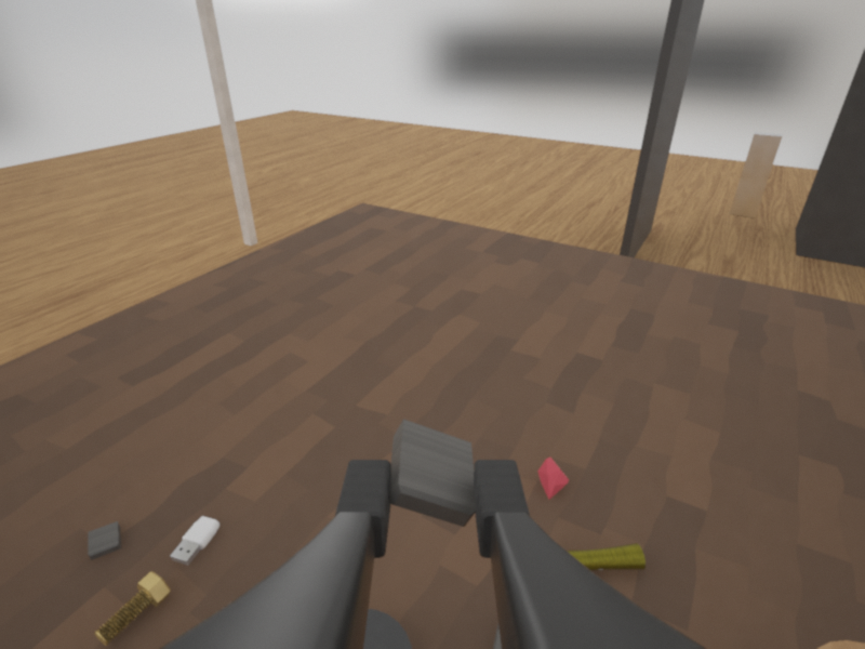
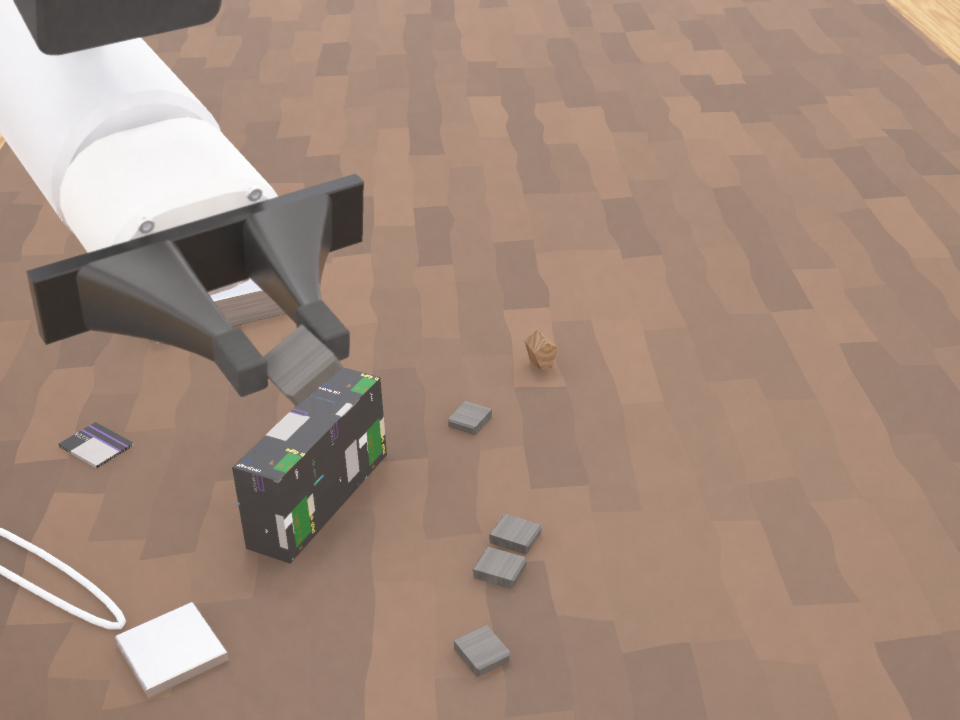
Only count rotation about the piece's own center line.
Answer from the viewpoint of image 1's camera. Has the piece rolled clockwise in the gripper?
Yes
